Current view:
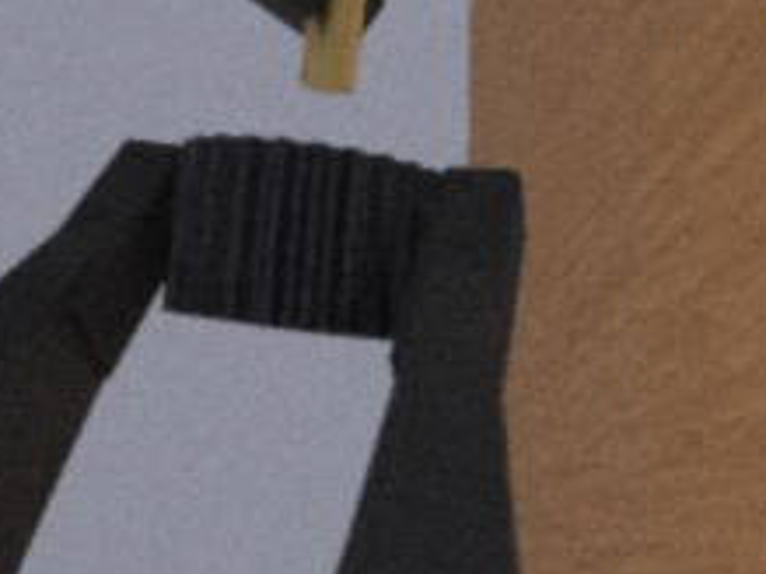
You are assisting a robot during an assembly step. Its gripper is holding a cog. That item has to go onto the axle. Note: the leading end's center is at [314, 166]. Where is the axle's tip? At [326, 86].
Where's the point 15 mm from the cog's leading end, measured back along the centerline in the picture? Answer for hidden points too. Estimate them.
[303, 291]

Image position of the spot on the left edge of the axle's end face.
[298, 82]

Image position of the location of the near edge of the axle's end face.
[327, 79]

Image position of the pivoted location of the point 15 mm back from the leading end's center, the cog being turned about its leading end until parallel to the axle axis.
[303, 291]

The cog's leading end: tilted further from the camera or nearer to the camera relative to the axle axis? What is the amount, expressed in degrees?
nearer, 0.1°

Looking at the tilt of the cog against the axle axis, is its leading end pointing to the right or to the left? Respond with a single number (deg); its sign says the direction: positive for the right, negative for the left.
0.1

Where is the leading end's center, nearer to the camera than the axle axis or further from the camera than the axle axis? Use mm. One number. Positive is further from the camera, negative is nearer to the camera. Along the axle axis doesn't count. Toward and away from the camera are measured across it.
-1
